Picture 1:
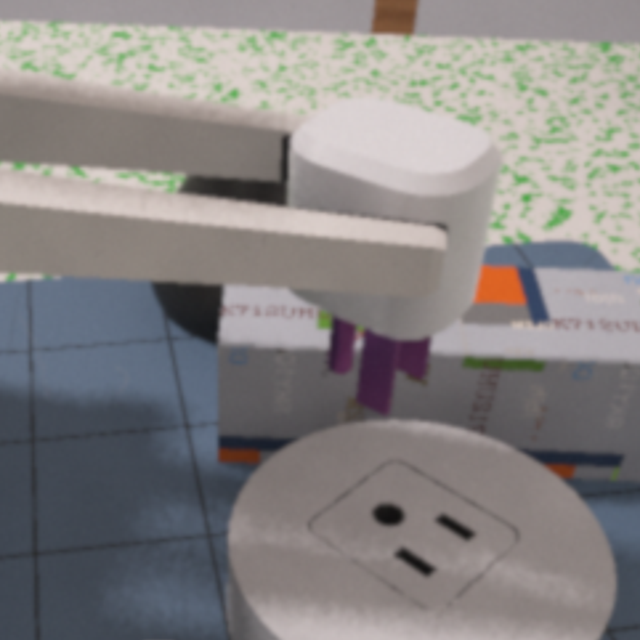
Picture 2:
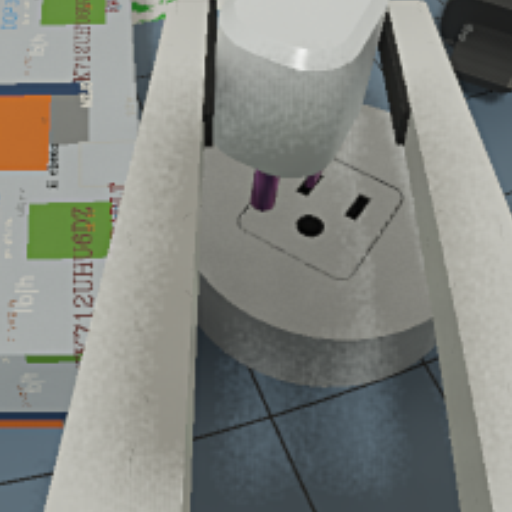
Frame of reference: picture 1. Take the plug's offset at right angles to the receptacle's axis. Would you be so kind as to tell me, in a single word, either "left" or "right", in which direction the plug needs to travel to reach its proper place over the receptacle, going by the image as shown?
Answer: right
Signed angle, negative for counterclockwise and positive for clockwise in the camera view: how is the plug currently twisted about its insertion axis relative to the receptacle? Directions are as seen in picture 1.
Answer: -7°
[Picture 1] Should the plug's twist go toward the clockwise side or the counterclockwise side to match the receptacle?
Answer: clockwise
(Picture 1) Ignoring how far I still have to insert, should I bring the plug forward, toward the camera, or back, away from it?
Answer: I should bring it forward.
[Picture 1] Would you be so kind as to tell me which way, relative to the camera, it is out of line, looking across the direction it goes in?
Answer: Away from the camera
